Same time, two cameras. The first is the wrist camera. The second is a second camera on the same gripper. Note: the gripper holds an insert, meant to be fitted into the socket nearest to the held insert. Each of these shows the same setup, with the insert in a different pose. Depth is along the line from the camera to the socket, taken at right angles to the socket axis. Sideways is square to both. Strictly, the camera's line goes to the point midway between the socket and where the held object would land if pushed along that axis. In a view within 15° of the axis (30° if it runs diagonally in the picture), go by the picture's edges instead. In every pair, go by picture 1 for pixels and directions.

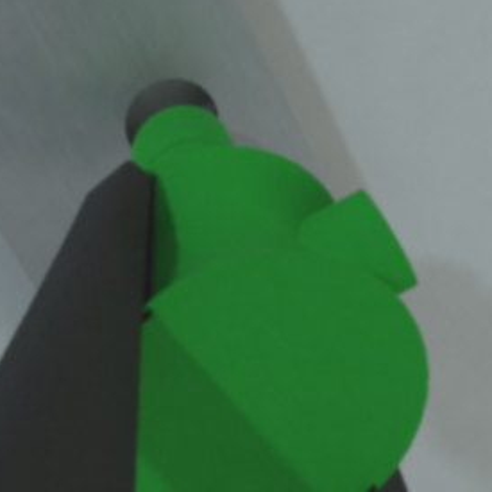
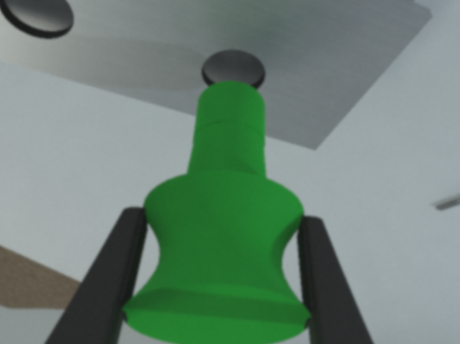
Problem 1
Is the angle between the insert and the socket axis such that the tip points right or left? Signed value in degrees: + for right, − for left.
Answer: 0.0
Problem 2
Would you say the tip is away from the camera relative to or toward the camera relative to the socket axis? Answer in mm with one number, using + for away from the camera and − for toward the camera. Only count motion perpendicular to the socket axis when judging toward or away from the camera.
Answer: 0.0
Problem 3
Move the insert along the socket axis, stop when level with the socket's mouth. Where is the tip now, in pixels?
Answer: (172, 123)

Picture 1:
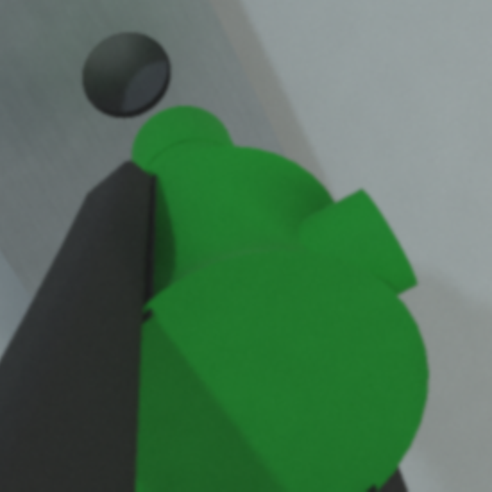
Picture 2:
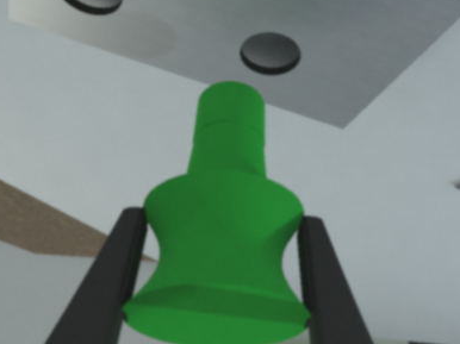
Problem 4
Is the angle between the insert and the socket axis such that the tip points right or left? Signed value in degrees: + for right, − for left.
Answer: 5.4
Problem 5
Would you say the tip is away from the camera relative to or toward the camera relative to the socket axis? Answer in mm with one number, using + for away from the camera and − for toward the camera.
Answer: 12.8
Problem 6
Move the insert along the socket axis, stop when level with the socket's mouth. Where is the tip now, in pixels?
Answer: (156, 106)

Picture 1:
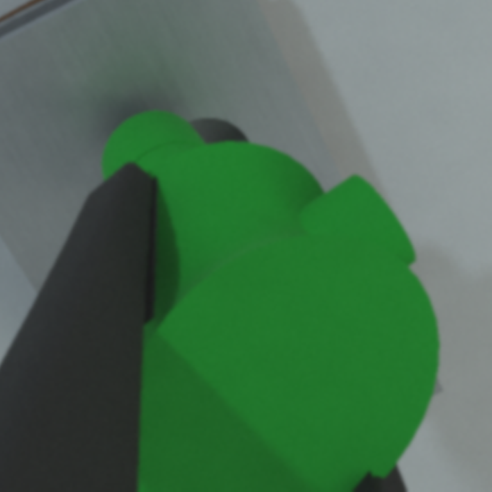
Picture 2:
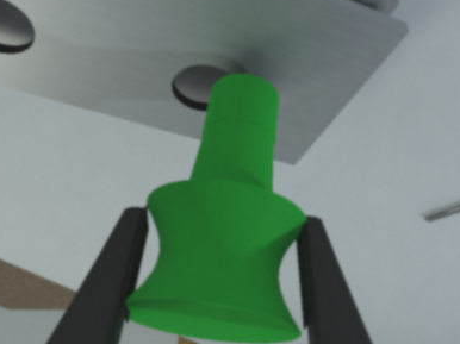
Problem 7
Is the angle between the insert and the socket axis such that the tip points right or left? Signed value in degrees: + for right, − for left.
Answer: -8.7
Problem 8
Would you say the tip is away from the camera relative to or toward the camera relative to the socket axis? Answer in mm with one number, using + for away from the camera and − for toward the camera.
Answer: -10.5
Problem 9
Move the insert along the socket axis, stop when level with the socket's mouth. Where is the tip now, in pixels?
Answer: (147, 143)
